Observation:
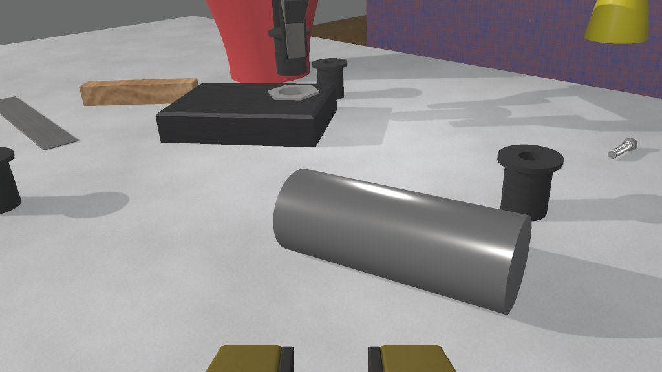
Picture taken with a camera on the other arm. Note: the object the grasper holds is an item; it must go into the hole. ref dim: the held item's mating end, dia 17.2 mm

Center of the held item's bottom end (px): [292, 72]
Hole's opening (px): [293, 90]
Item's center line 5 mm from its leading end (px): [291, 63]
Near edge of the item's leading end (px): [292, 75]
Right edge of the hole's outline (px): [308, 89]
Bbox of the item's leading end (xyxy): [276, 68, 307, 76]
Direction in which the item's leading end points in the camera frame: [0.04, 0.89, 0.44]
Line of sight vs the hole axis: 74°
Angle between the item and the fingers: 0°
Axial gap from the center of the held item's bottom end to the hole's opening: 11 mm
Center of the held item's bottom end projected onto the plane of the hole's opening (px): [293, 90]
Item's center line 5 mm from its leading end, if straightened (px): [291, 63]
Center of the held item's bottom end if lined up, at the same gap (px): [292, 72]
